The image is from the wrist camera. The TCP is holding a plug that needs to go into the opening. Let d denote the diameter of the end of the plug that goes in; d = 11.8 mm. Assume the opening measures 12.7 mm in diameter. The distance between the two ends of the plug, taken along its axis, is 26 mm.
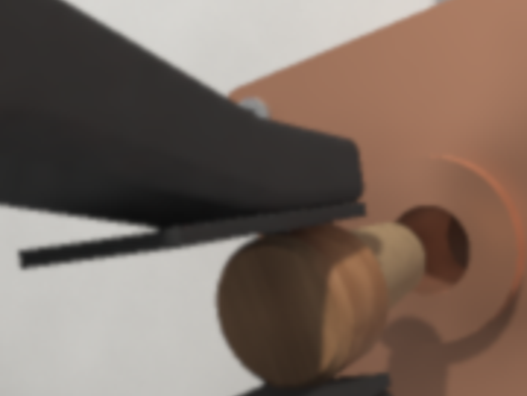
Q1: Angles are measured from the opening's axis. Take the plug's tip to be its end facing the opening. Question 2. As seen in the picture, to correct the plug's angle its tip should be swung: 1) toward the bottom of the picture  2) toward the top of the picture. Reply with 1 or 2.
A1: 1

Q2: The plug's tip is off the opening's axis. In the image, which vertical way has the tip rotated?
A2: Up

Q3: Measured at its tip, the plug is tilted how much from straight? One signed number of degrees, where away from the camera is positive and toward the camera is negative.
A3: -5°
